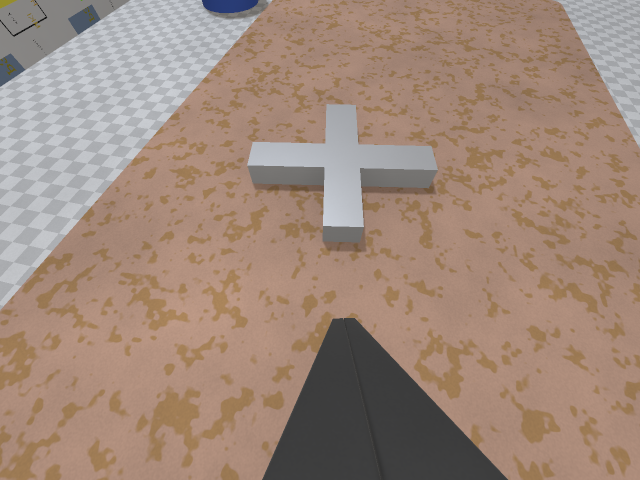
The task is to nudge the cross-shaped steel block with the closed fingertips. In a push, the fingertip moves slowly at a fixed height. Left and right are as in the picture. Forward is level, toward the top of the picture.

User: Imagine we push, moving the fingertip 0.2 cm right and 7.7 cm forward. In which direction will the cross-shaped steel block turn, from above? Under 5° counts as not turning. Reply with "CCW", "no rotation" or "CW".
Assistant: no rotation
